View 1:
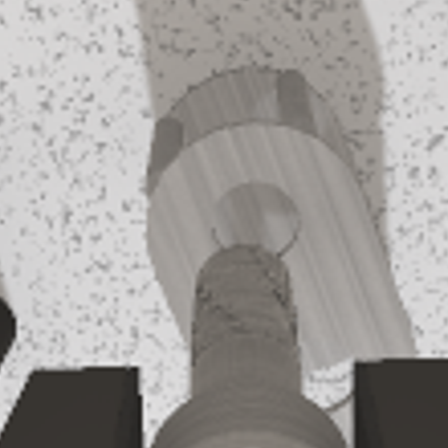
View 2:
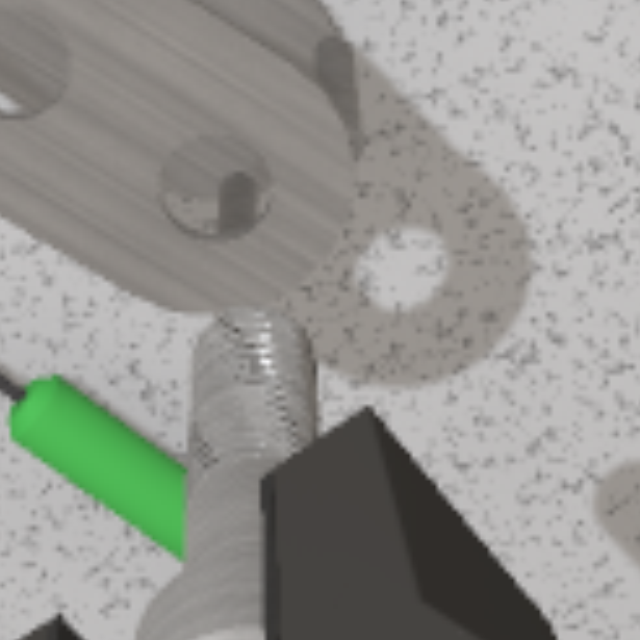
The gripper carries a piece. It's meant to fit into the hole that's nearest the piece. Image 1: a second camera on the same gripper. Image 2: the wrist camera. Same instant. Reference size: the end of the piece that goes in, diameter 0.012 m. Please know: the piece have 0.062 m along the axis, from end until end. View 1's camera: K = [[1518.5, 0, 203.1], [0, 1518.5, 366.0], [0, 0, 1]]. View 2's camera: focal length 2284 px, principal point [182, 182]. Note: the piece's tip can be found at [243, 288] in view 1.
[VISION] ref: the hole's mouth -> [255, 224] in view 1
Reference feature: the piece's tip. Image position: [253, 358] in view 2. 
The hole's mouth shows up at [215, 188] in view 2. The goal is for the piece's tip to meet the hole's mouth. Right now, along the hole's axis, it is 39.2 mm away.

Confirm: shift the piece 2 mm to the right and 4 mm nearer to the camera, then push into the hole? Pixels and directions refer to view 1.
Not yet. That move goes the wrong way. Shift the piece 2 mm to the right and 4 mm further from the camera. Then slide it straight in.
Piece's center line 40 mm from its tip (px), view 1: [247, 426]
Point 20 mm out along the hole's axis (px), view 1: [258, 269]
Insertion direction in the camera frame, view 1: [0.01, -0.39, 0.92]
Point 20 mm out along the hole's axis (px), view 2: [211, 258]
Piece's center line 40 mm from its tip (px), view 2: [257, 581]
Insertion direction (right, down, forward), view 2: [0.04, -0.35, 0.93]
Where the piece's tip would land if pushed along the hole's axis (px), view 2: [255, 207]
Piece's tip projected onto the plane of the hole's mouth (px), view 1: [239, 195]

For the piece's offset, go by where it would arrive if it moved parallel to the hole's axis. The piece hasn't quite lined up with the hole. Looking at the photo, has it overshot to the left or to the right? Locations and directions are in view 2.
It has overshot to the right.

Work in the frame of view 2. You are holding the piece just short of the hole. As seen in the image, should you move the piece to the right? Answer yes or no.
No
